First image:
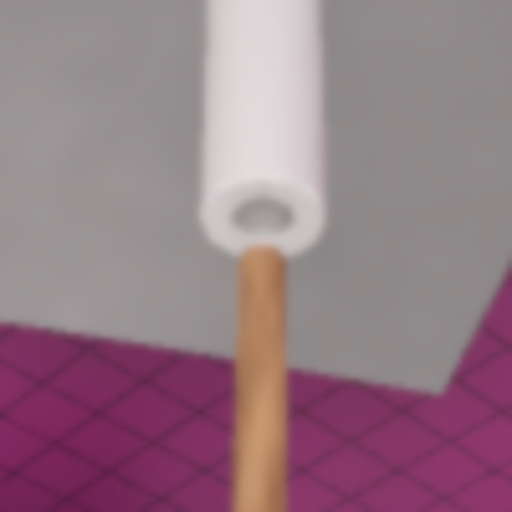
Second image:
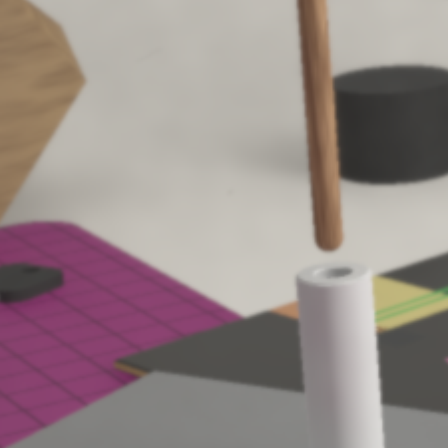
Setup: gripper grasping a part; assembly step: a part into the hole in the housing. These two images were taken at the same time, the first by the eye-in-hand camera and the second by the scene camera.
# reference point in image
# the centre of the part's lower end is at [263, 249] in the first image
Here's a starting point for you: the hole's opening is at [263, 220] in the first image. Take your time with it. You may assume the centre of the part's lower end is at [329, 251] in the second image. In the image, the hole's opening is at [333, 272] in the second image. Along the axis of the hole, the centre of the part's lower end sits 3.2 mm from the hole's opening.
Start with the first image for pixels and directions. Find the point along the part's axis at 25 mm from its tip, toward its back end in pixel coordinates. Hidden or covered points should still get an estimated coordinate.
[259, 484]
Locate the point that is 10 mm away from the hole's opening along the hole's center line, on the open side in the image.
[262, 306]
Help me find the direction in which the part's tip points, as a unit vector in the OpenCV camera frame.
[0.07, -0.87, 0.49]
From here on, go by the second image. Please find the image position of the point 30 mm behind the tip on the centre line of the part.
[315, 48]
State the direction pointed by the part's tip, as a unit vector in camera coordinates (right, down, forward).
[0.04, 0.96, 0.27]
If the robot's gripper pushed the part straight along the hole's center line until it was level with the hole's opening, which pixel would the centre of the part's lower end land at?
[331, 272]
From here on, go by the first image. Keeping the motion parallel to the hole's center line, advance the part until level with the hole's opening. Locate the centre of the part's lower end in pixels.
[263, 222]
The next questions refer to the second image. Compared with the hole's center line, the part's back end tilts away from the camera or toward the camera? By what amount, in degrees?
0.0°
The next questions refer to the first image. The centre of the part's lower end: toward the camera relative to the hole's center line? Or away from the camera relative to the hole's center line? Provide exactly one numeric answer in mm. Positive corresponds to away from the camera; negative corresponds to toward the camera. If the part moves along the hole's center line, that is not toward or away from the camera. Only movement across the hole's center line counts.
+0.3
